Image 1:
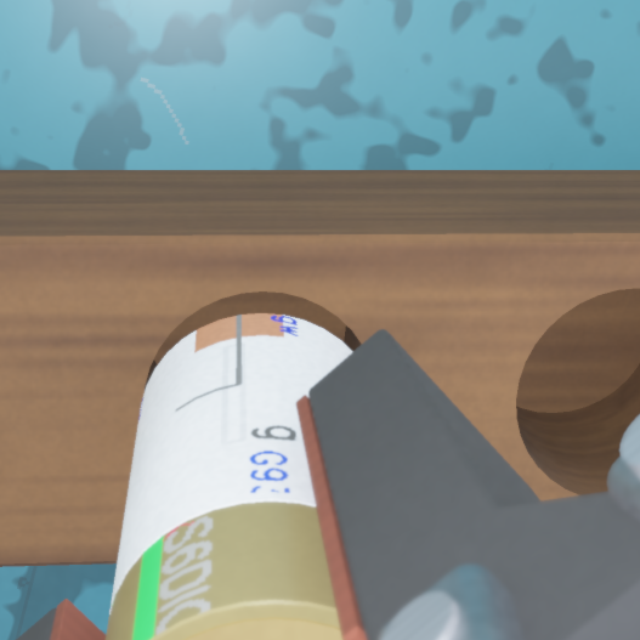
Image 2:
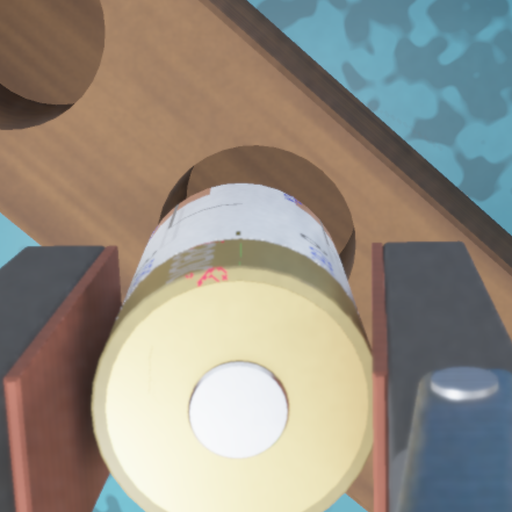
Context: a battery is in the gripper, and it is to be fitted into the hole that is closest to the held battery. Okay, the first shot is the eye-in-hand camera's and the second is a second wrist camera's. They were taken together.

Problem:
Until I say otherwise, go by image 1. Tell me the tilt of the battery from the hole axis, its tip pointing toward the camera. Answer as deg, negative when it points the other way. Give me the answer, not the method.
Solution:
4.7
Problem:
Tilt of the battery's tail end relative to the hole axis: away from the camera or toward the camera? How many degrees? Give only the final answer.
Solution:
away, 4.7°
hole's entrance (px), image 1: (261, 403)
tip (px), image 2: (241, 281)
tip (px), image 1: (260, 421)
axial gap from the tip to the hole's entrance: 11.2 mm
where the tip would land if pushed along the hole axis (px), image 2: (249, 260)
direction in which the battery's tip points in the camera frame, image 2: [-0.12, -0.19, 0.97]
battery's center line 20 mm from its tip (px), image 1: (263, 523)
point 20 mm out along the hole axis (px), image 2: (241, 281)
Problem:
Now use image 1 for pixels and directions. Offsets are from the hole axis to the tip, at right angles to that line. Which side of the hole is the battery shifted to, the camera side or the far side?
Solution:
The camera side, 2.6 mm.
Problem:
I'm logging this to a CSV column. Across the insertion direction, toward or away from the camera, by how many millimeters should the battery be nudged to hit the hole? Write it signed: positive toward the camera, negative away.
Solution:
-2.6
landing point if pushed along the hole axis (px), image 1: (253, 383)
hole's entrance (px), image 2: (256, 243)
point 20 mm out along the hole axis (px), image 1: (274, 477)
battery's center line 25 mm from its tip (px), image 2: (240, 333)
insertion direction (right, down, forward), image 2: [-0.03, -0.23, 0.97]
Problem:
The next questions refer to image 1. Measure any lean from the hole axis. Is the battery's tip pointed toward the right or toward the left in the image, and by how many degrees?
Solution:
Toward the right, 3.6°
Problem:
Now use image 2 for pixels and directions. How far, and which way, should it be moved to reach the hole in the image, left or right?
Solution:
1.0 mm right
